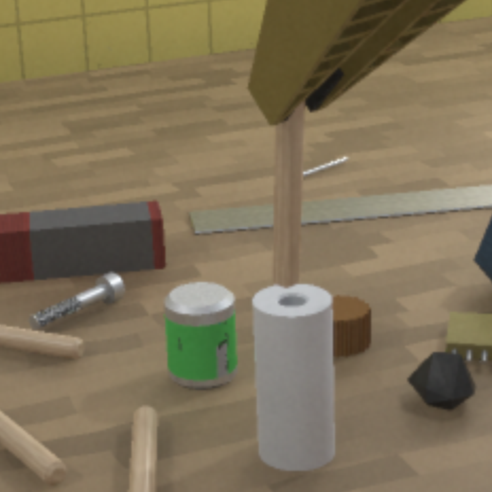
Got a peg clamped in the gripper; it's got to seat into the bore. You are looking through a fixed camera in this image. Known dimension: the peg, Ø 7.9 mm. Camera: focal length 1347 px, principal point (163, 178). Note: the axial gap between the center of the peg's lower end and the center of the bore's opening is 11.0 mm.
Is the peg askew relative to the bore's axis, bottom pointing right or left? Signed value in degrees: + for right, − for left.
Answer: -3
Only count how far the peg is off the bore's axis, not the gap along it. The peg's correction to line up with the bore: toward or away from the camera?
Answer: Away
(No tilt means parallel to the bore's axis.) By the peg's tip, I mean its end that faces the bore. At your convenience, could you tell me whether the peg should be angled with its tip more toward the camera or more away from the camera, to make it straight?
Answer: Toward
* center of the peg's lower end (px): (285, 283)
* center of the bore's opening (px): (292, 299)
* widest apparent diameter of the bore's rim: 29 px
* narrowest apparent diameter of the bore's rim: 12 px
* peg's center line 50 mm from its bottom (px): (289, 127)
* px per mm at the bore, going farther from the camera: 1.4
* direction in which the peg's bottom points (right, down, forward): [0.02, 0.88, 0.48]
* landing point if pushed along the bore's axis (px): (287, 317)
